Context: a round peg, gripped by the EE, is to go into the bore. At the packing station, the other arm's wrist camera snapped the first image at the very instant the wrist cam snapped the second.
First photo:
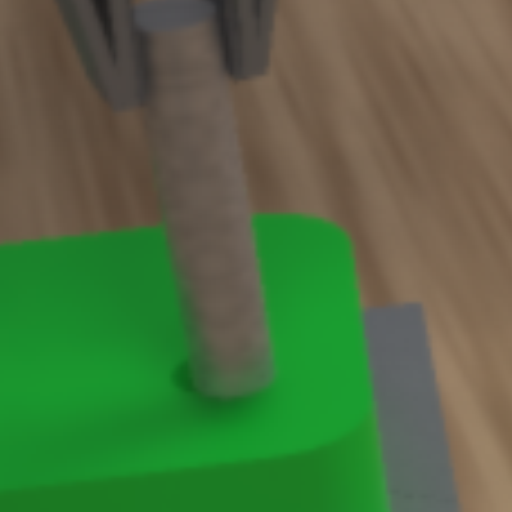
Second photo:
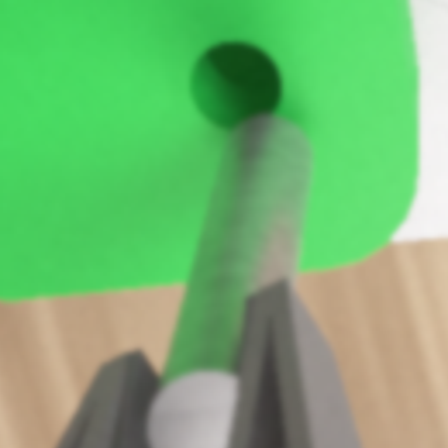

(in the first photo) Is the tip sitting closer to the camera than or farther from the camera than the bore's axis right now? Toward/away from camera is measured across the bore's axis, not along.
closer
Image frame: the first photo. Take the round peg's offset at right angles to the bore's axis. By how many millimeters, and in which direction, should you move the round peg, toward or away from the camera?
6 mm away from the camera
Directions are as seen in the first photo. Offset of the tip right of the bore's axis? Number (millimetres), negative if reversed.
2
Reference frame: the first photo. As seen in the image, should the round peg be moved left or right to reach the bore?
Left
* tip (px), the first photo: (234, 376)
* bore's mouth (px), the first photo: (213, 372)
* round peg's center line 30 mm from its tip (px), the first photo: (183, 88)
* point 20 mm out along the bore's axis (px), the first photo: (178, 190)
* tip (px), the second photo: (268, 159)
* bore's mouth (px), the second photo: (235, 85)
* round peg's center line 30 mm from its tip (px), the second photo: (224, 364)
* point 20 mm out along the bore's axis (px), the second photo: (202, 195)
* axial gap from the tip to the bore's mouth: 2 mm
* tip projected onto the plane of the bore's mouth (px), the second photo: (271, 146)
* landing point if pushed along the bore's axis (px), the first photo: (238, 398)
